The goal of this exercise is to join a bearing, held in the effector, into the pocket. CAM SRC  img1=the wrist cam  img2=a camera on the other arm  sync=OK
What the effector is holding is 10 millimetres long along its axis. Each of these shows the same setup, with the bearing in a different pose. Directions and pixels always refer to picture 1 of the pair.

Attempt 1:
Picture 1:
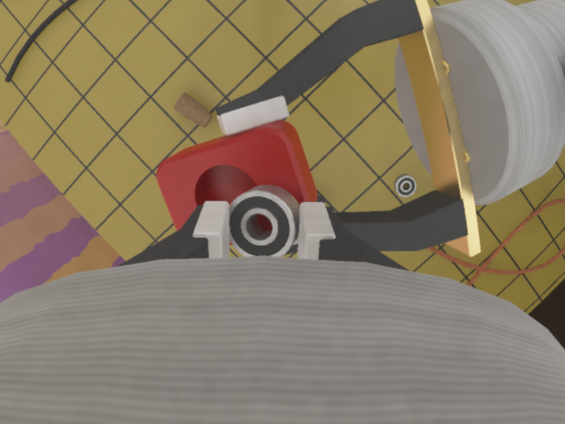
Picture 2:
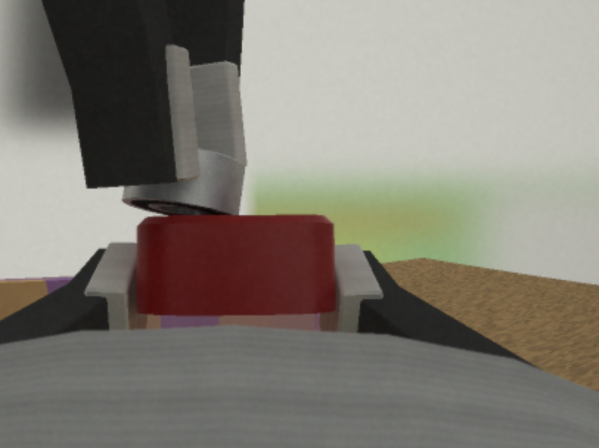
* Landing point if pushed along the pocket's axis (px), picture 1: [270, 216]
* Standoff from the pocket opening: 1.8 mm

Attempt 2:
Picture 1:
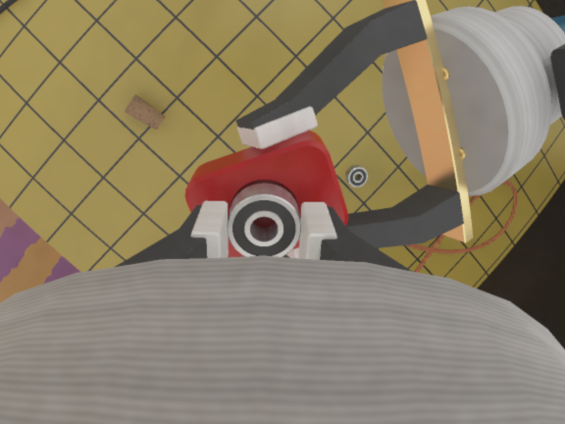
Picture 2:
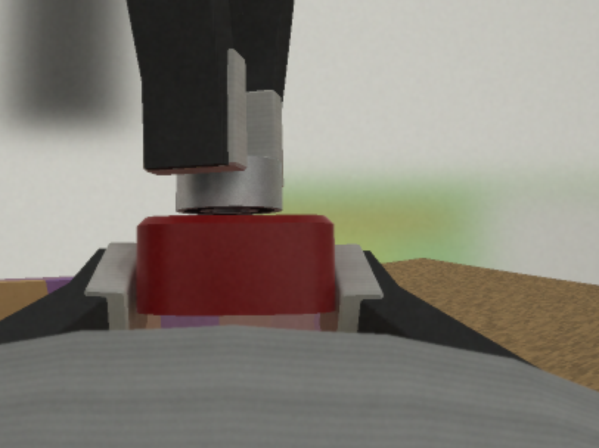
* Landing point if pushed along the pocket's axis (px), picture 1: [264, 212]
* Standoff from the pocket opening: 2.7 mm

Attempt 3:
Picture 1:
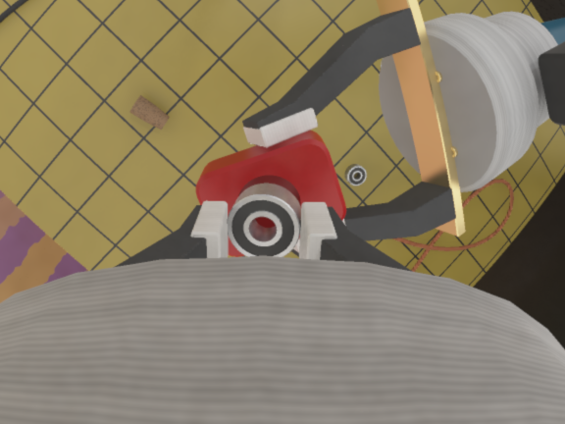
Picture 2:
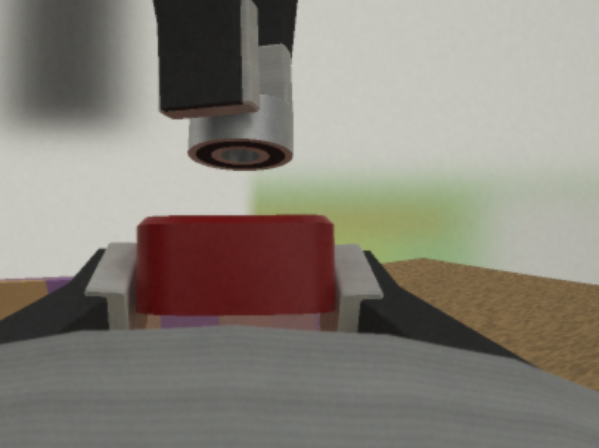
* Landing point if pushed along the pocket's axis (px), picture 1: [267, 199]
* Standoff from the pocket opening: 13.7 mm
